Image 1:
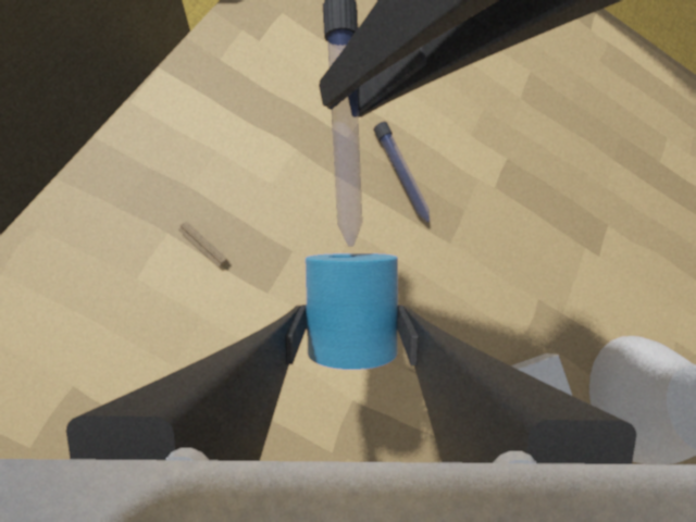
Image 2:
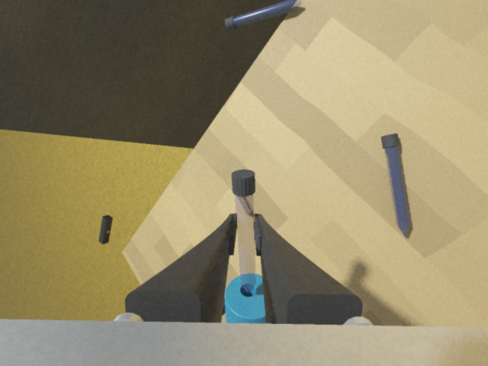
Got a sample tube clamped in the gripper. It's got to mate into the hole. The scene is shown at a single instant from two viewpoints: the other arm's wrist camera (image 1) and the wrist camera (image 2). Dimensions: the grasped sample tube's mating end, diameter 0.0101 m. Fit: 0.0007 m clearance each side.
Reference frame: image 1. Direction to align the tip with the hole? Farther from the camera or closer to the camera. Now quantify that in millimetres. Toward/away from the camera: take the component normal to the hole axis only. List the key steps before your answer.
Image 1: tip at (350, 246), hole at (342, 256)
Image 2: tip at (248, 291), hole at (248, 290)
Let g be the gap along the axis, d the offset away from image 1's camera, and s the offset to the right in image 1
s ≈ 3.5 mm
In image 1 it looks 4.1 mm out along the axis: 1.0 g + 0.08 d = 4.1
In image 2 it looks 0.3 mm across the axis (right is positive): 0.67 d + 0.74 s = 0.3
Solving: g = 4.4 mm, d = -3.4 mm
Answer: farther, 3.4 mm
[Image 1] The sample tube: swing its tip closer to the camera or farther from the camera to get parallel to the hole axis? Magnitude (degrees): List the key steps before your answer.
If it were straight, the sample tube would be seen about 87° from end-on
It's seen about 85° from end-on
Its tail end leans 87 - 85 = 2° closer to the camera, so its tip points farther from the camera
Answer: closer, 2°
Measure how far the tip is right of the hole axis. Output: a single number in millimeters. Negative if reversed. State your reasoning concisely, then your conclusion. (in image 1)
Tip at (350, 246), hole at (342, 256)
Gap along the axis ≈ 4.4 mm
Pushed straight in, it lands at (351, 257)
Its miss has a component of 8.6 px right
Scale that way ≈ 2.48 px/mm
Offset = 8.6 / 2.48 = 3.5 mm
Answer: 3.5
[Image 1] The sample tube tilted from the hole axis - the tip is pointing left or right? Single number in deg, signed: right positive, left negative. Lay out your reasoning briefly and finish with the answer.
Tip at (350, 246)
50 mm back along its center line: (344, 113)
If it were straight, that would be at (349, 115)
The difference has a component of 5.1 px left
At about 2.64 px/mm, that's 5.1 / 2.64 = 1.9 mm
Its tail end leans asin(1.9 / 50) = 2° that way, so its tip points right
Answer: 2
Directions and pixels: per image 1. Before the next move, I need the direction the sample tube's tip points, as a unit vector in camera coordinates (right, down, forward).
[0.05, 0.99, 0.14]
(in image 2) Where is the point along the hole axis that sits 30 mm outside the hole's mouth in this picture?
(249, 257)
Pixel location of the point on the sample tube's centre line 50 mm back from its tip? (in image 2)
(245, 231)
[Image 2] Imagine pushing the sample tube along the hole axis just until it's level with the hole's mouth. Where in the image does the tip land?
(248, 295)
